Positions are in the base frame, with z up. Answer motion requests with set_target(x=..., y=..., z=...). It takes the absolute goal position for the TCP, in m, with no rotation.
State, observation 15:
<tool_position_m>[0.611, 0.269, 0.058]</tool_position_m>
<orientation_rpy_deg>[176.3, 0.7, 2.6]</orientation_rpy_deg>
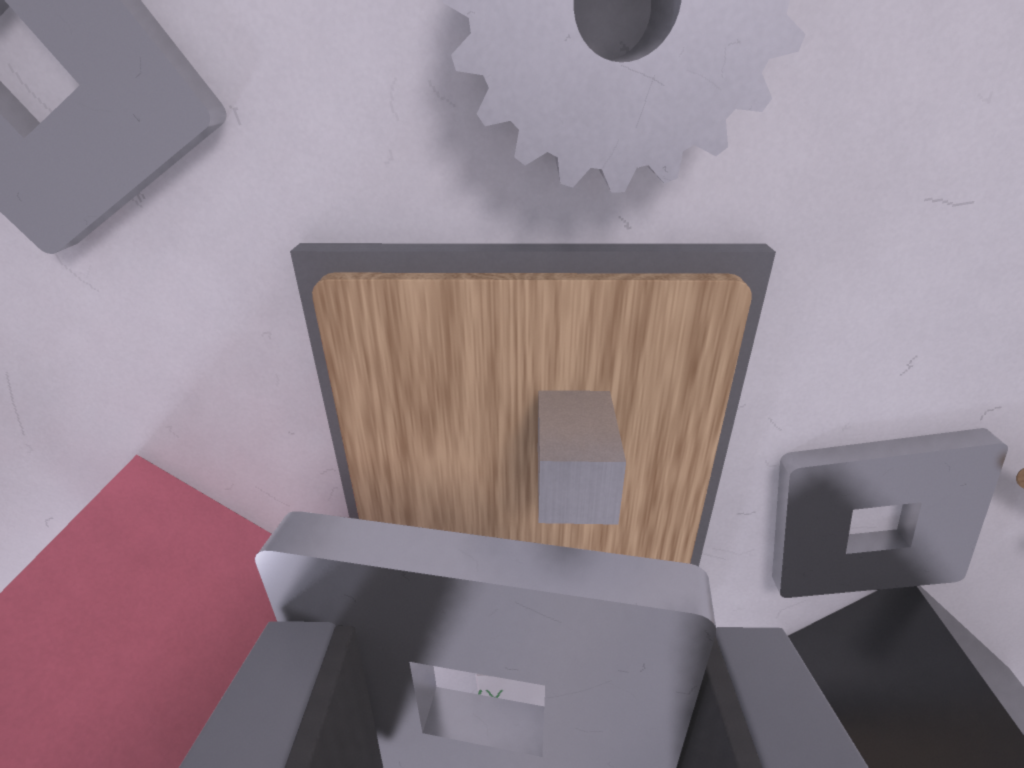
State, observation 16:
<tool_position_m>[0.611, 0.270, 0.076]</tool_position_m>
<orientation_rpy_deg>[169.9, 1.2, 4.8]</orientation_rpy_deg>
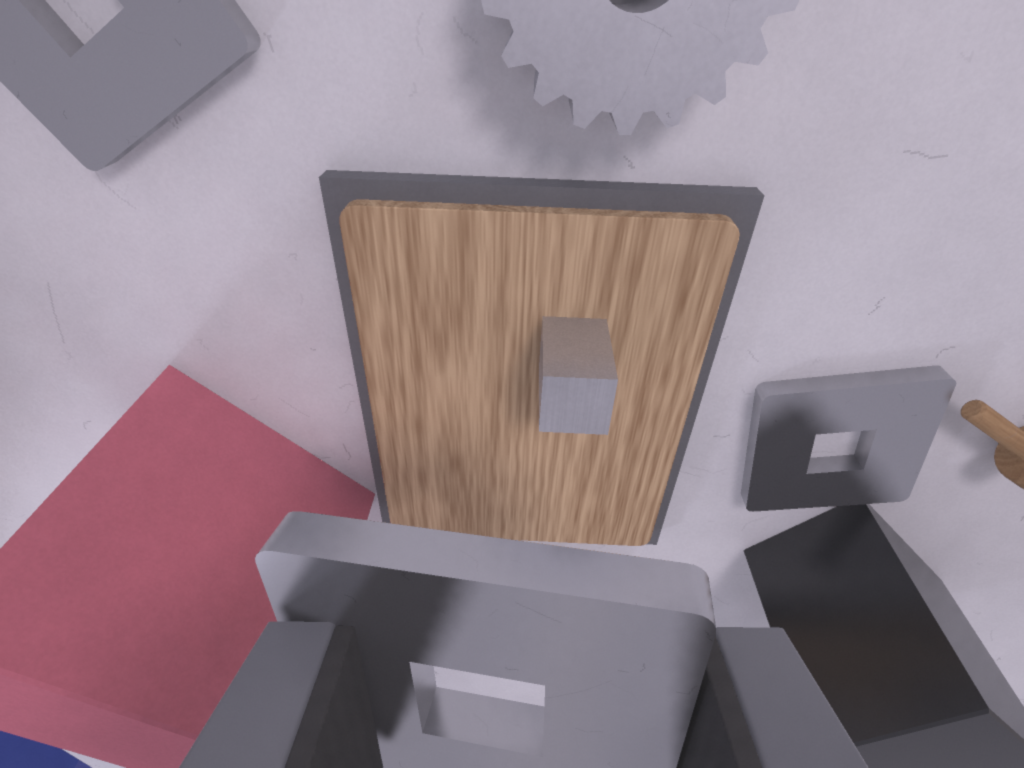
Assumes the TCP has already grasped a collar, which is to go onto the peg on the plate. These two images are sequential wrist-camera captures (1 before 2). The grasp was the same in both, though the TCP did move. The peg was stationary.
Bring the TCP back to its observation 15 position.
set_target(x=0.611, y=0.269, z=0.058)
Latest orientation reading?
[169.9, 1.2, 4.8]
